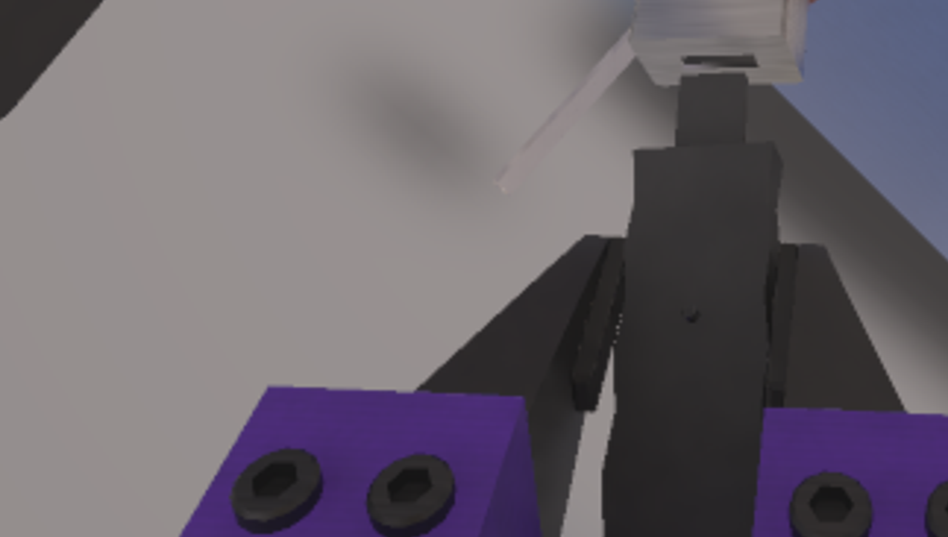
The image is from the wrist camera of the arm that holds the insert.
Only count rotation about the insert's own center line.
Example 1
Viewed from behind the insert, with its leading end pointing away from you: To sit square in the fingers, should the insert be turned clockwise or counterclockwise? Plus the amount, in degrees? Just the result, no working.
Clockwise, 8°
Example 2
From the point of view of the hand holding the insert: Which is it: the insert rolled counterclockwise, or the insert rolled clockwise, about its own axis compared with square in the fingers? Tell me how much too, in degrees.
Counterclockwise, 8°
